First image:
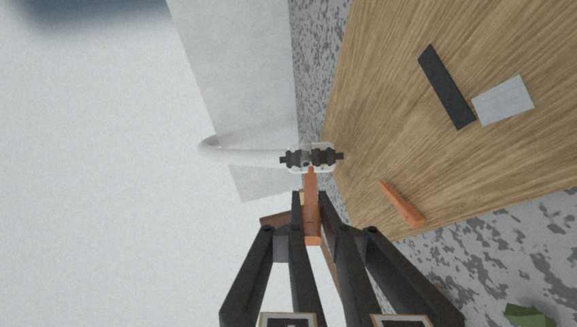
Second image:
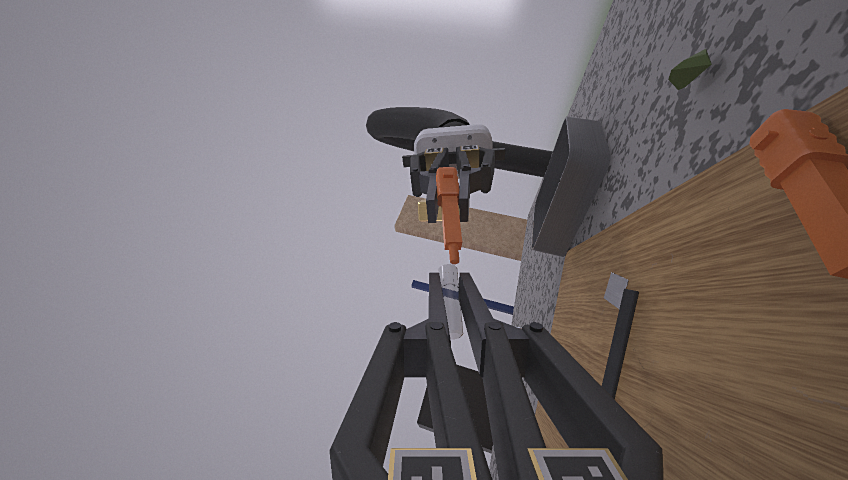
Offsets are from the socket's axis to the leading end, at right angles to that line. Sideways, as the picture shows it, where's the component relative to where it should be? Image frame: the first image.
Too far right

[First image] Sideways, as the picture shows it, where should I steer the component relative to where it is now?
Further left

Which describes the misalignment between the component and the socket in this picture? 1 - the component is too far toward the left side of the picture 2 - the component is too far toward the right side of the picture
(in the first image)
2

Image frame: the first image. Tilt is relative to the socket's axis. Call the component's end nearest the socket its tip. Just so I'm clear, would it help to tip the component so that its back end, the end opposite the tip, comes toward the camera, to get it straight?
Yes

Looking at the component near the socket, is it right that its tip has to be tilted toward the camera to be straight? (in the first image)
No
